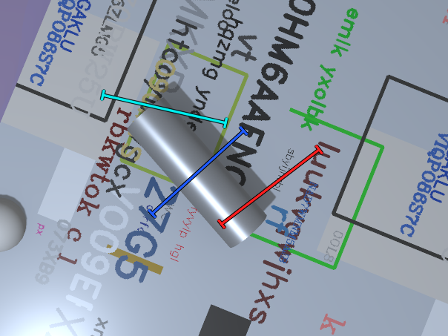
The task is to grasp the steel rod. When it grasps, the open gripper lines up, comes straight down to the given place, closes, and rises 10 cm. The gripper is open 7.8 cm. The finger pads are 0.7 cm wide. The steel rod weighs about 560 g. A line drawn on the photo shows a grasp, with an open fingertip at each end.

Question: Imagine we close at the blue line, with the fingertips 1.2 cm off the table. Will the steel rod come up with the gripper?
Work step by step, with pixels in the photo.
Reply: Open fingertips: [152, 213] and [243, 130]
Way in: clear.
The fingers overlap it by 1.8 cm from their tips.
Width at the pads: 3.0 cm
Once gripped, the pads press on it head-on.
Weight: about 560 g
Center of mass: [196, 172], 0.1 cm horizontally from the middle of where it's gripped
The pads can hold that.
Answer: Yes
